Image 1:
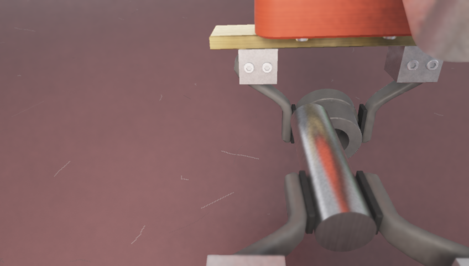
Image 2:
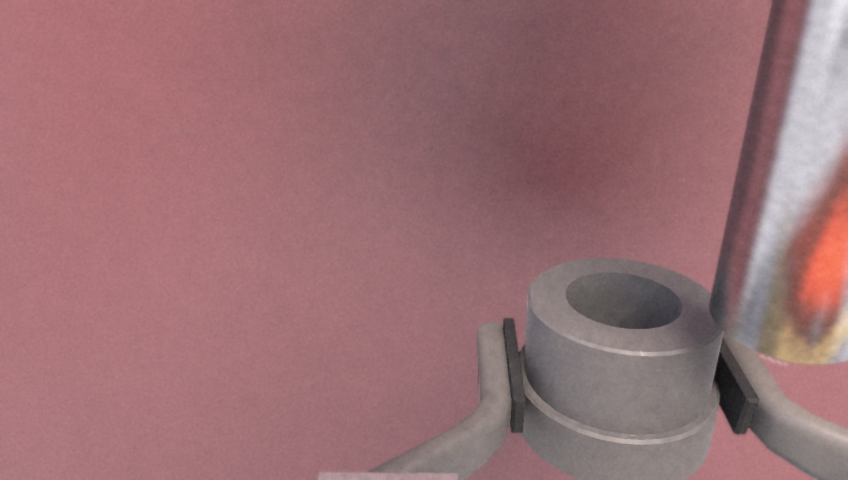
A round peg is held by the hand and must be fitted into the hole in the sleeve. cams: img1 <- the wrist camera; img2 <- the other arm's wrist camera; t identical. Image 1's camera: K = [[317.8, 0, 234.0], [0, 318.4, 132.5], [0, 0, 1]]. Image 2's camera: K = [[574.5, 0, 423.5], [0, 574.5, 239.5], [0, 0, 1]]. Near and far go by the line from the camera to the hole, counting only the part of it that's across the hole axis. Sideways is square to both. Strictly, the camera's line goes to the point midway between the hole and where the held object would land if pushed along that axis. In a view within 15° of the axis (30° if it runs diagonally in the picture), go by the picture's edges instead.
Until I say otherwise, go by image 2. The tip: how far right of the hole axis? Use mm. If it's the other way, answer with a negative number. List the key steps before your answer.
Tip at (784, 317), hole at (622, 298)
Gap along the axis ≈ 8.7 mm
Pushed straight in, it lands at (768, 377)
Its miss has a component of 155.9 px right
Scale that way ≈ 7.84 px/mm
Offset = 155.9 / 7.84 = 19.9 mm
Final answer: 19.9
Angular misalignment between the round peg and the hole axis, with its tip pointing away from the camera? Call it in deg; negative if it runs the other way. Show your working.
Tip at (784, 317)
20 mm back along its center line: (829, 160)
If it were straight, that would be at (827, 154)
The difference has a component of 5.3 px towards the camera
At about 2.76 px/mm, that's 5.3 / 2.76 = 1.9 mm
Its tail end leans asin(1.9 / 20) = 5° that way, so its tip points away from the camera
Final answer: 5
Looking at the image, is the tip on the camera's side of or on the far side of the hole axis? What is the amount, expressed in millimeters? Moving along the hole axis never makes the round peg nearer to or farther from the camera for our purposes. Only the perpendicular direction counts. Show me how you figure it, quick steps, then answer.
Image 2: tip at (784, 317), hole at (622, 298)
Image 1: tip at (309, 120), hole at (330, 142)
Let g be the gap along the axis, d the offset away from image 2's camera, and s the offset to the right in image 2
s ≈ 19.9 mm
In image 2 it looks 0.5 mm out along the axis: 0.87 g + 0.48 d - 0.06 s = 0.5
In image 1 it looks -6.0 mm across the axis (right is positive): -0.69 d - 0.73 s = -6.0
Solving: g = 8.8 mm, d = -12.4 mm
Final answer: 12.4 mm to the camera's side
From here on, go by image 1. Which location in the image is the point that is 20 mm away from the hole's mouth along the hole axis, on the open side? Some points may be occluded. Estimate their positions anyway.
(338, 172)
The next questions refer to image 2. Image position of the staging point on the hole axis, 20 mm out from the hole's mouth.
(637, 177)
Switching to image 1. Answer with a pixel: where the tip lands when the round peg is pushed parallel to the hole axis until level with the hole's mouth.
(307, 109)
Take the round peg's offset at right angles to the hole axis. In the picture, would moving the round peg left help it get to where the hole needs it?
No
